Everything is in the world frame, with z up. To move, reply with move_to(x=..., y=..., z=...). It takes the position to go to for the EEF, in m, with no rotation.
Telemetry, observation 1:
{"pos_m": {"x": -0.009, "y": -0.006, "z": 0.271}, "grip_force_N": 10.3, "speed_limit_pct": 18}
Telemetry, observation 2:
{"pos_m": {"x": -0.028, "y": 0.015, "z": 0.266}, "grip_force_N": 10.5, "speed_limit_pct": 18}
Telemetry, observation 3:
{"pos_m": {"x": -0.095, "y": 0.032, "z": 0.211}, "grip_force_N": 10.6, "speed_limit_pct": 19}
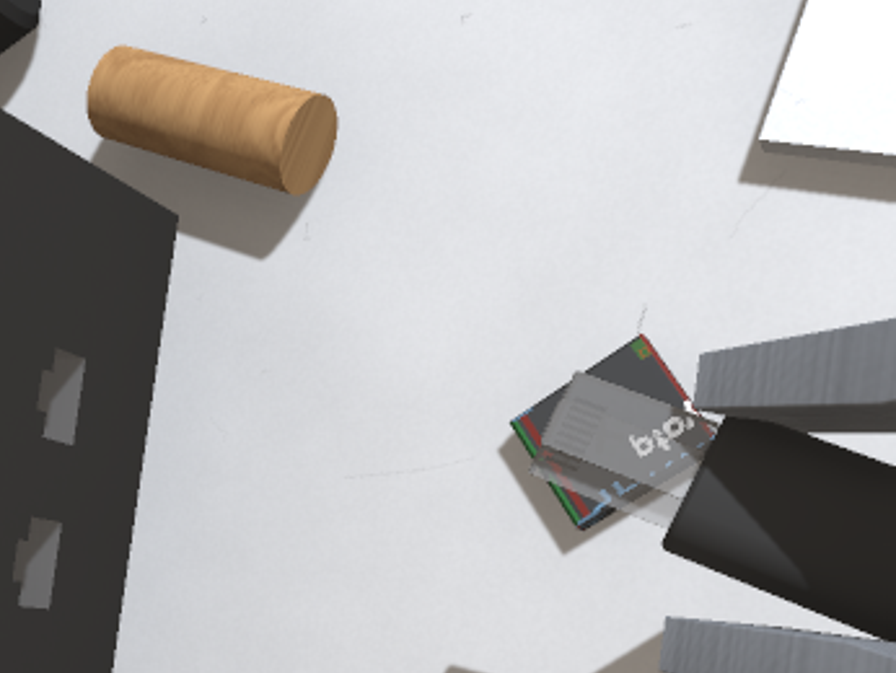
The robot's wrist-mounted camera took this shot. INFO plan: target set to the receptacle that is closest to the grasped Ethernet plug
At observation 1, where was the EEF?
{"x": -0.009, "y": -0.006, "z": 0.271}
